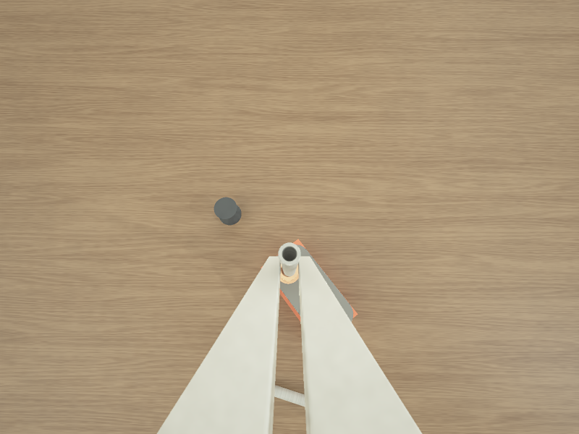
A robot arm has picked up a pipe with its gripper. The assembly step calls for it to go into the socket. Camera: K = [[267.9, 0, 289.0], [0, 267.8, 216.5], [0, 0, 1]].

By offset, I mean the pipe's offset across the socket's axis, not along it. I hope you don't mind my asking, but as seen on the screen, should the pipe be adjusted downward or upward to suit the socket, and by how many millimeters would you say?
Upward, 1 mm
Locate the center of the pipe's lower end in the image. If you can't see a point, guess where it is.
(289, 270)
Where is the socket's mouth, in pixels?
(288, 269)
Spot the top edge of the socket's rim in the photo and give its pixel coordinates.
(288, 261)
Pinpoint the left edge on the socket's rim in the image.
(280, 269)
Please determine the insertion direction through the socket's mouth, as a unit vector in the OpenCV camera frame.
[0.00, 0.26, 0.97]
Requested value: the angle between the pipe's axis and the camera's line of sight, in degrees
4
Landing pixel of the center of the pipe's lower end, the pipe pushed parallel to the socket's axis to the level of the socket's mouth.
(289, 271)
